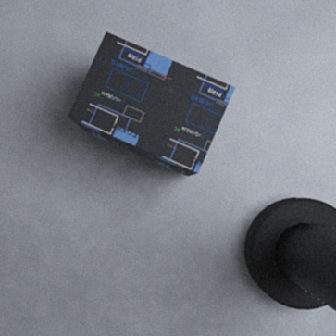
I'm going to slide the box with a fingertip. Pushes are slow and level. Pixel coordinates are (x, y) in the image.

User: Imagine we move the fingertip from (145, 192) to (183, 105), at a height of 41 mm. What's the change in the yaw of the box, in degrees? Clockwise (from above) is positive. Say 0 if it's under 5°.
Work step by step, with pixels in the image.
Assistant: In the image, it goes mostly up.
The center of mass is at (151, 112).
The push's line passes right of the center of mass.
Pushing up, right of the center of mass, turns it counterclockwise.
Answer: -34
